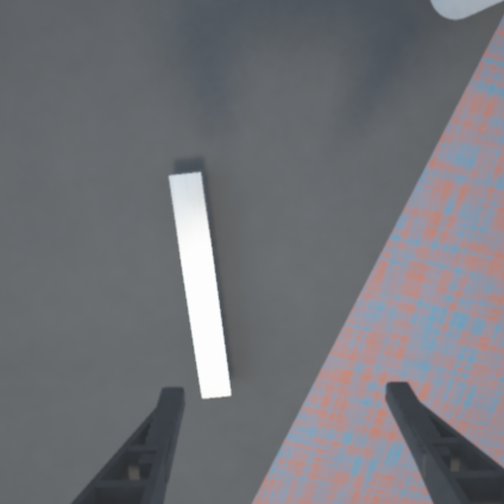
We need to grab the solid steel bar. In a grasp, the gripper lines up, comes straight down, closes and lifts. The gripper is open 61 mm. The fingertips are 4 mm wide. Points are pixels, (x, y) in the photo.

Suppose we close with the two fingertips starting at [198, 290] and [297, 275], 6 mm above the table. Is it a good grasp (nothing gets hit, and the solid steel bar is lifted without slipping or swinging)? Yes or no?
No
